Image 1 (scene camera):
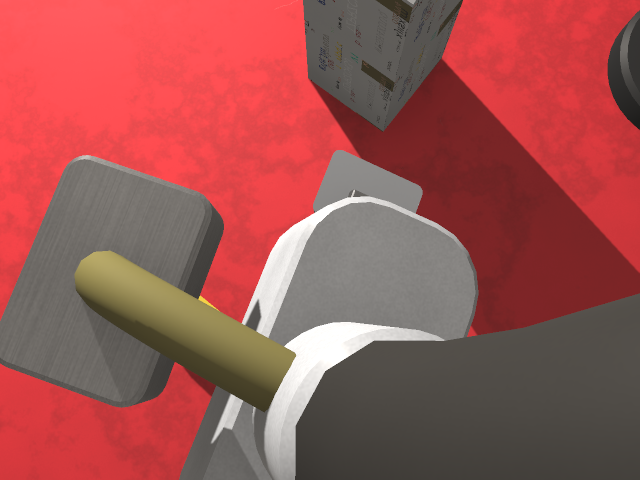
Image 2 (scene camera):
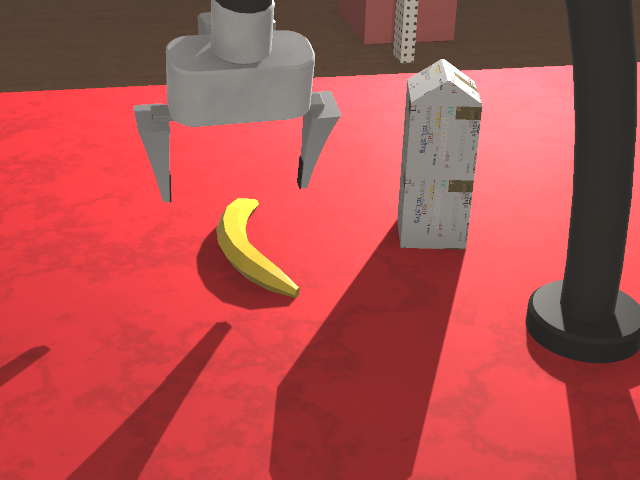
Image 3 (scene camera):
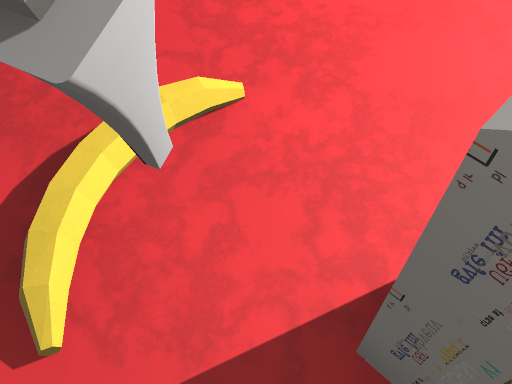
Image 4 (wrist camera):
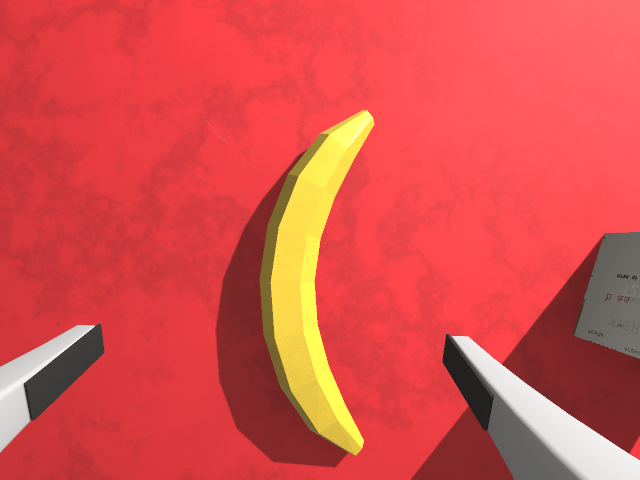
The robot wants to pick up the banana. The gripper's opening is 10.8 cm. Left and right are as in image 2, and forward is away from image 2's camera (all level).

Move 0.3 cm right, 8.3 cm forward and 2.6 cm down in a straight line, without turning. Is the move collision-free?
Yes.
